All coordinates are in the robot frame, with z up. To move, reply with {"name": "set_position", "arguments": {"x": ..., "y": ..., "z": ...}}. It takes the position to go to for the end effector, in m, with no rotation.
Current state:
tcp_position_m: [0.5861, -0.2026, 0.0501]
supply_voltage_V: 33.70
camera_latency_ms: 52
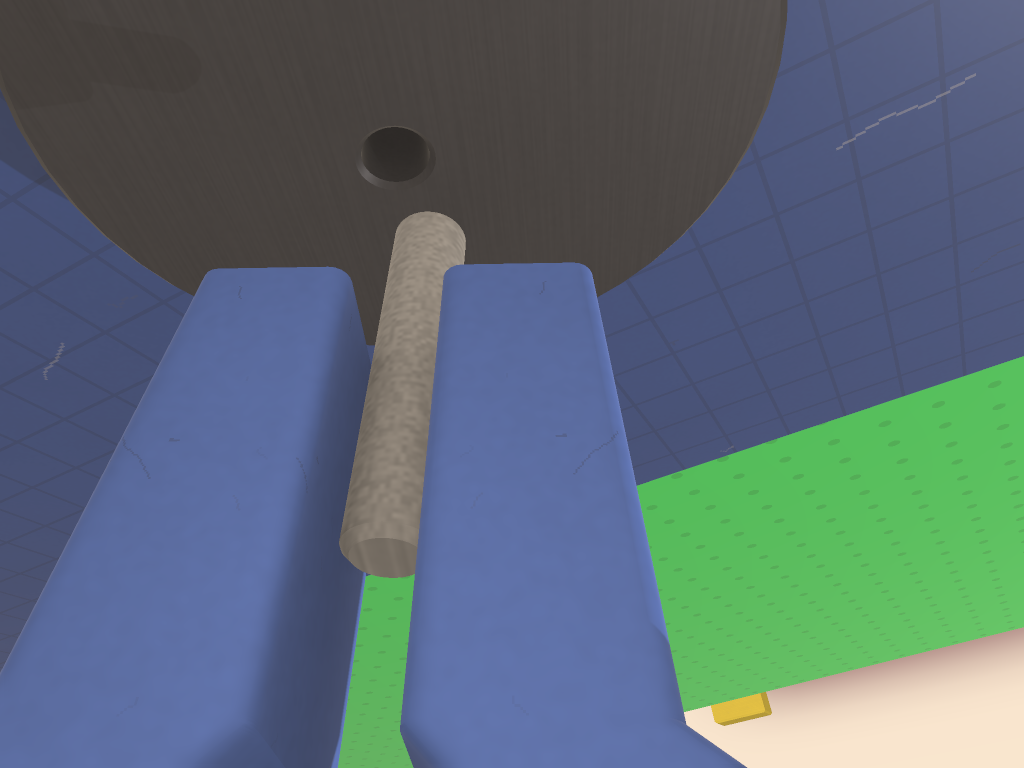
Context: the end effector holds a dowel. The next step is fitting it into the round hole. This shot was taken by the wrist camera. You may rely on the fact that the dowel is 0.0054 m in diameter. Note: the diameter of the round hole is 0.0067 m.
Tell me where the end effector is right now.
[0.5861, -0.2026, 0.0501]
